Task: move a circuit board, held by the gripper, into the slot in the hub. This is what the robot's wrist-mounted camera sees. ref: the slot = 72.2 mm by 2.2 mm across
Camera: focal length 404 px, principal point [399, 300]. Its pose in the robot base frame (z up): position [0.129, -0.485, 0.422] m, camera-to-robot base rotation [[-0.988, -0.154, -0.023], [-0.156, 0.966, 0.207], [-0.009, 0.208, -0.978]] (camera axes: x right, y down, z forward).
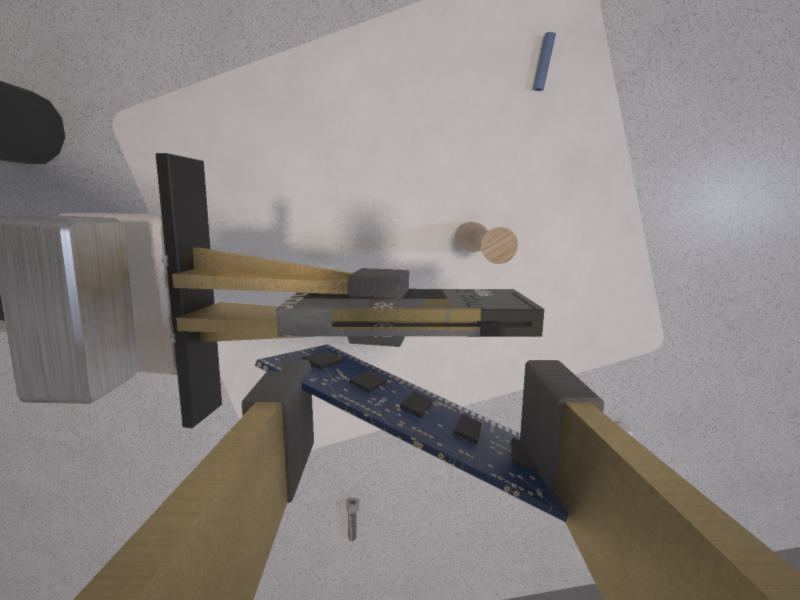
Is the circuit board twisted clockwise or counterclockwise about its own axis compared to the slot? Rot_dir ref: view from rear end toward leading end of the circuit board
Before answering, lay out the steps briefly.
Across its leading end, its midline runs from [330, 348] to [542, 446]
Matched to the slot, that would run from [323, 384] to [551, 405]
So it's rolled about 20° clockwise
Final answer: clockwise
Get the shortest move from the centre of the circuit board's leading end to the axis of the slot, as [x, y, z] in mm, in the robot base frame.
[-0.5, -14.0, 0.0]
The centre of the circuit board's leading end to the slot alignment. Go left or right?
right
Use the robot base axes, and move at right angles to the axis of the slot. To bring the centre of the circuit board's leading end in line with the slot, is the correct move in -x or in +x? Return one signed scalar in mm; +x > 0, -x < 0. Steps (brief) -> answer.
Move right ≈ 5.8 mm, along [-0.93, -0.37, -0.01]
Move away from the camera ≈ -12.8 mm, along [-0.37, 0.93, 0.00]
x: 5.8 × -0.93 + -12.8 × -0.37 = -0.7 mm
Final answer: -0.7
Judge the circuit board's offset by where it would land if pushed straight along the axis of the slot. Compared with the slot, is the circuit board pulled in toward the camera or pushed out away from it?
Pushed out
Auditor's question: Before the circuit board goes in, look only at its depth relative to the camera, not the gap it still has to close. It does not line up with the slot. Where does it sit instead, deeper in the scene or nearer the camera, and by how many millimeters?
Deeper in the scene, 12.8 mm
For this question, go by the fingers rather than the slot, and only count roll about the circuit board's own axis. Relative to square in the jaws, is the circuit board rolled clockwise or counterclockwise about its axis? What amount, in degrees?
22 degrees clockwise
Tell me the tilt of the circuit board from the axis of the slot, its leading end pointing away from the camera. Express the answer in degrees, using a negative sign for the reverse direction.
16
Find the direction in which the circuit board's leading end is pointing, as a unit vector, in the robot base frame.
[-0.28, 0.17, -0.94]
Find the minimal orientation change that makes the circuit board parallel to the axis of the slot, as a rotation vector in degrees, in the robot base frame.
[-10, -17, 0]
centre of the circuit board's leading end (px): [429, 394]
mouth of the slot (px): [431, 324]
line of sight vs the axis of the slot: 16 degrees
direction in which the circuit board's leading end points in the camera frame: [0.26, 0.01, 0.97]
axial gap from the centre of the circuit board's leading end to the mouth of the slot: 28.4 mm
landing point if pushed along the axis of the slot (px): [423, 360]
